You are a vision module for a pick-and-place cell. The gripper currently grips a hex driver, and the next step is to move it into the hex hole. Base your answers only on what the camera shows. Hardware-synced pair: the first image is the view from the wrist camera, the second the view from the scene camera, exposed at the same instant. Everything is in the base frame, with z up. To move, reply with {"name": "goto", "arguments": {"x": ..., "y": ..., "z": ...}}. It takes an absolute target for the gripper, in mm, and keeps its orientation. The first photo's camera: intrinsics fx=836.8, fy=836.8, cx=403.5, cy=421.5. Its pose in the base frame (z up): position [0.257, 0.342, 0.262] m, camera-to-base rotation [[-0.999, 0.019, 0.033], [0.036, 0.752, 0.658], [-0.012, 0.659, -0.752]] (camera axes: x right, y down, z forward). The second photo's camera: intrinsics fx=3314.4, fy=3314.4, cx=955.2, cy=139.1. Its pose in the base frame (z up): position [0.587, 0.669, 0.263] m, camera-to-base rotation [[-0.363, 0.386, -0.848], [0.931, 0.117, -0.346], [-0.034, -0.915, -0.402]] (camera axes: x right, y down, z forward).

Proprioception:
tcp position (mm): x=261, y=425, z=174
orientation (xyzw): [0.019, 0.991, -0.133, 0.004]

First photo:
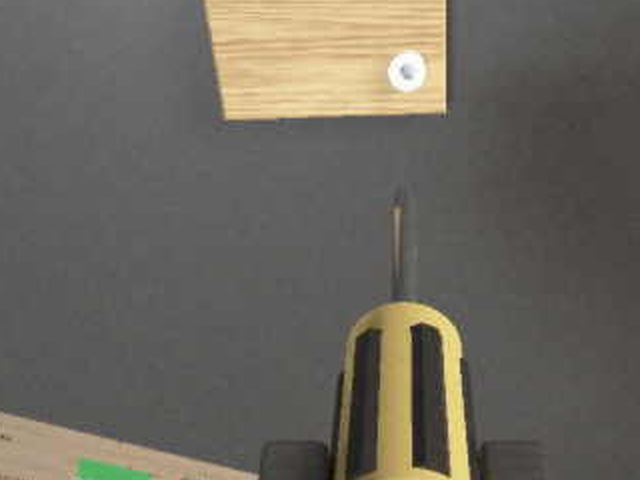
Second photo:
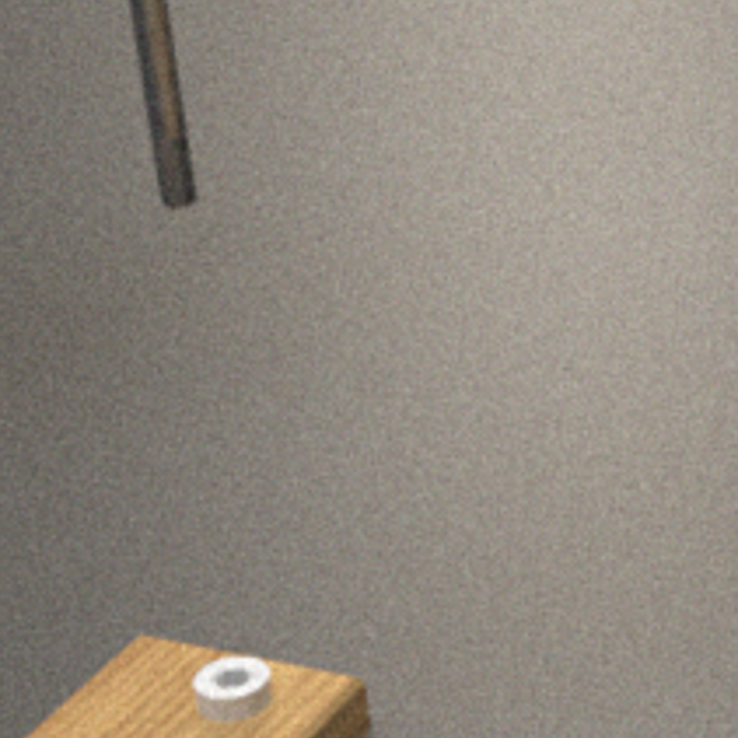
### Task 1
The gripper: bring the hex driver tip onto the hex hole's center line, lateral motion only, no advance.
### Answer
{"name": "goto", "arguments": {"x": 261, "y": 422, "z": 174}}
